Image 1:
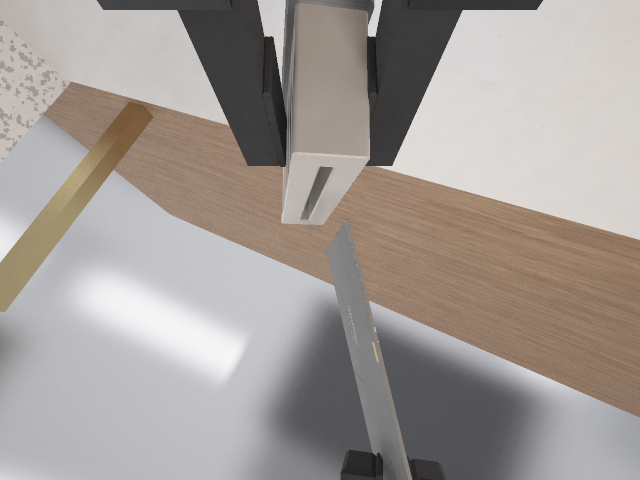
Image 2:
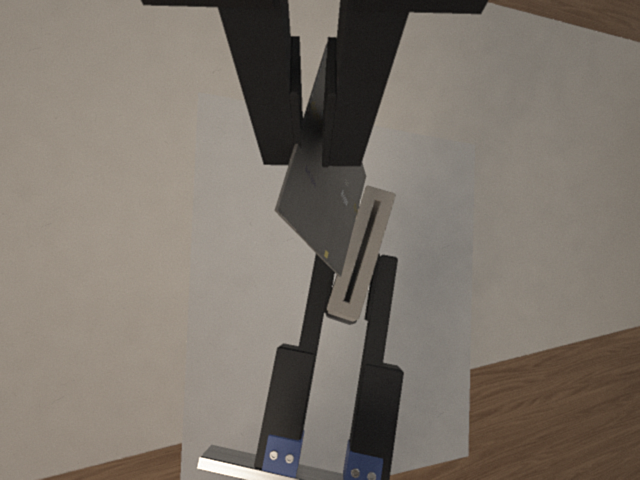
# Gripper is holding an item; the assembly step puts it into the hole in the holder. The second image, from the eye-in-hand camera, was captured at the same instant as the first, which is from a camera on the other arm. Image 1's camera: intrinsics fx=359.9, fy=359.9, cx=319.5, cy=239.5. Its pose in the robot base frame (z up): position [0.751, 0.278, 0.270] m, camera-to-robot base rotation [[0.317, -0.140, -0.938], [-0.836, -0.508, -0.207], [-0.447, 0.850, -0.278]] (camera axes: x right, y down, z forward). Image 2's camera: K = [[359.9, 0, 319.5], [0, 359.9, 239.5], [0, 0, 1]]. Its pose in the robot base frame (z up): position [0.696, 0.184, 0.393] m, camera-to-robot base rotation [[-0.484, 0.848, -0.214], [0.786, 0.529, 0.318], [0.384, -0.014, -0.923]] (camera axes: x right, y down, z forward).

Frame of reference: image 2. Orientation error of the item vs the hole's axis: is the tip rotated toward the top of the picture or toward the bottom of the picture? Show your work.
Tip at (353,224)
50 mm back along its center line: (331,179)
If it were straight, that would be at (362,185)
The difference has a component of 7.9 px toward the top of the picture
At about 2.54 px/mm, that's 7.9 / 2.54 = 3.1 mm
Its back end leans asin(3.1 / 50) = 4° that way, so its tip points toward the bottom of the picture
So: Down
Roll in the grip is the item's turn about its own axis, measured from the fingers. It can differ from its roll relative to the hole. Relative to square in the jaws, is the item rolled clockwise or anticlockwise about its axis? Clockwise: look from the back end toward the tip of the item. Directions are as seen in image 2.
Clockwise
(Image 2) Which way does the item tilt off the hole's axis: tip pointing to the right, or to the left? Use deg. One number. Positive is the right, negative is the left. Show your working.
Tip at (353,224)
50 mm back along its center line: (331,179)
If it were straight, that would be at (362,185)
The difference has a component of 30.3 px to the left
At about 2.73 px/mm, that's 30.3 / 2.73 = 11.1 mm
Its back end leans asin(11.1 / 50) = 13° that way, so its tip points to the right
So: 13
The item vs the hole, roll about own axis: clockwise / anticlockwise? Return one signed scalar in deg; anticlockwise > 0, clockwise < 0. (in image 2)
3
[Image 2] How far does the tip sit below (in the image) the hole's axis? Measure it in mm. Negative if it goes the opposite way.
-10.4
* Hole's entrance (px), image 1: (312,200)
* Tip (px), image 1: (334,237)
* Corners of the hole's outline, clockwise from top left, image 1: (320,167), (334,168), (308,220), (300,220)
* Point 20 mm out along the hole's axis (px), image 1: (311,266)
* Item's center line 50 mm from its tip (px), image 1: (371,395)
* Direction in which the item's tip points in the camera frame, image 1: [-0.22, -0.97, 0.14]
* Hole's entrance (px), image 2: (362,249)
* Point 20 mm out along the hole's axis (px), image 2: (366,239)
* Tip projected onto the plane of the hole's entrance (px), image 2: (352,230)
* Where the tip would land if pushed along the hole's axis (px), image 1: (334,208)
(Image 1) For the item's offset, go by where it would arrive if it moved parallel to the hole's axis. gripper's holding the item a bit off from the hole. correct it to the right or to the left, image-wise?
to the left
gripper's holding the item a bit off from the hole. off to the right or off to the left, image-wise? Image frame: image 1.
to the right
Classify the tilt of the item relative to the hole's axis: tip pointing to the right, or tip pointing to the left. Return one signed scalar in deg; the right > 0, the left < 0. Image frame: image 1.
-13
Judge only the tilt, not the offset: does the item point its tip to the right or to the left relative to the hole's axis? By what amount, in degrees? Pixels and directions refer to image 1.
Left, 13 deg
